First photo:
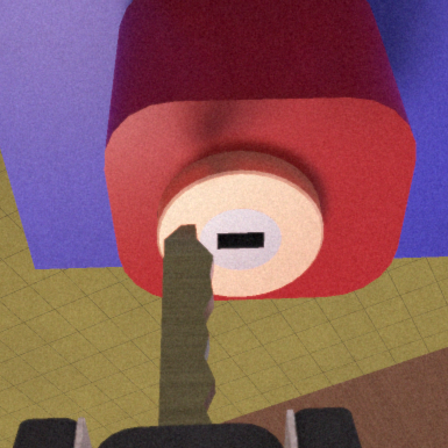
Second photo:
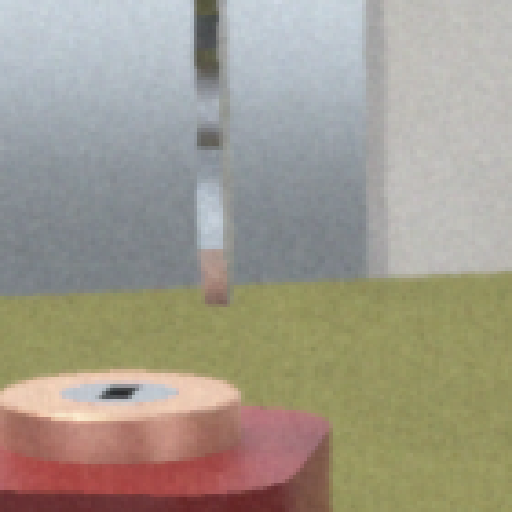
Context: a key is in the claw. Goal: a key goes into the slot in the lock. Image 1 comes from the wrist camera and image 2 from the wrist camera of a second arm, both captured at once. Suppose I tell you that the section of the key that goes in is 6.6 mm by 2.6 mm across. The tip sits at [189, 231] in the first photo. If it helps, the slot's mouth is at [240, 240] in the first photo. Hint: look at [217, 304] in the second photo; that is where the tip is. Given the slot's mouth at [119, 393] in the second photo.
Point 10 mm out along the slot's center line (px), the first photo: [243, 286]
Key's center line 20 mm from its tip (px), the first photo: [189, 341]
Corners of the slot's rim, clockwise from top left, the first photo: [216, 233], [264, 231], [264, 247], [217, 249]
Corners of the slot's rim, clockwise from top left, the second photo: [96, 399], [111, 386], [141, 387], [127, 400]
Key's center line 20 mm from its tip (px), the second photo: [212, 113]
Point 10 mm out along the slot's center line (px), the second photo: [115, 298]
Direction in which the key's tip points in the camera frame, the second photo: [-0.01, 0.94, 0.33]
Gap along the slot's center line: 8 mm
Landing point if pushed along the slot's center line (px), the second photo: [220, 382]
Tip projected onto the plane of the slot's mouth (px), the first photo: [188, 192]
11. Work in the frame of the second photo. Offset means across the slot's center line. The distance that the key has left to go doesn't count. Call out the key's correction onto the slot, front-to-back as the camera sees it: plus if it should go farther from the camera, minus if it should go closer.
-5 mm
